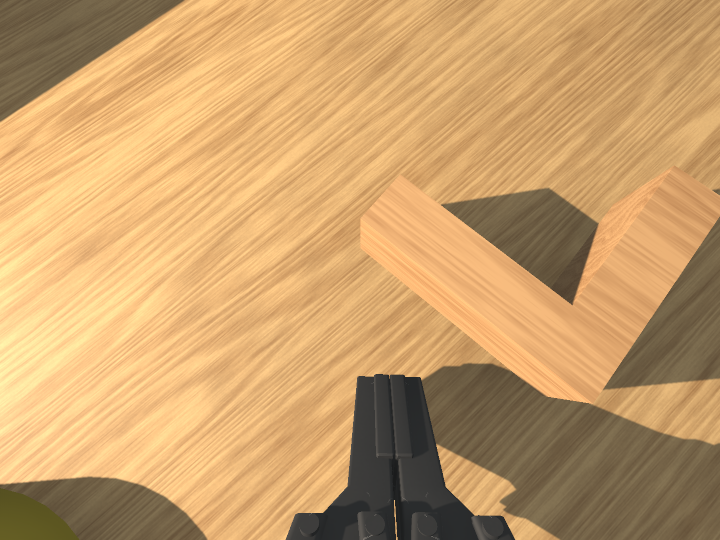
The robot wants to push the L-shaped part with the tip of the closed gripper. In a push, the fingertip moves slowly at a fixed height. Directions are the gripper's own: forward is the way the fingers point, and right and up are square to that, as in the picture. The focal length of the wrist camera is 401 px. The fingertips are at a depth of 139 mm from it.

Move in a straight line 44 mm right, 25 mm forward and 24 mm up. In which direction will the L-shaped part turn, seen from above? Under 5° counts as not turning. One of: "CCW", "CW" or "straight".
straight

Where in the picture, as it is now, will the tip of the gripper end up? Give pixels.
(508, 299)

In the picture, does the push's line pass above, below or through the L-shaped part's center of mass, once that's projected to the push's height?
Through it

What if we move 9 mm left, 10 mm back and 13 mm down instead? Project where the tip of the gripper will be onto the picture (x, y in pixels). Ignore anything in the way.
(360, 445)
